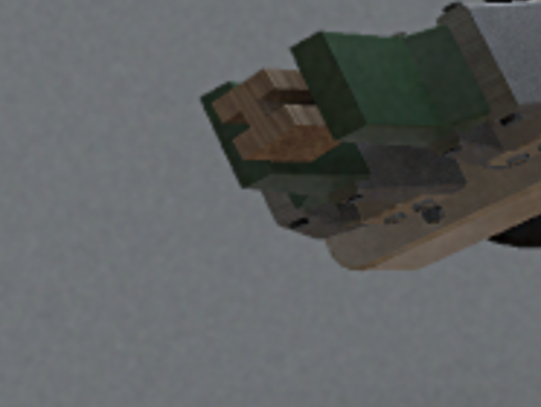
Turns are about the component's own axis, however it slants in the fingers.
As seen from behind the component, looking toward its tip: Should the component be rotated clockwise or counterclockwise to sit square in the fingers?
counterclockwise
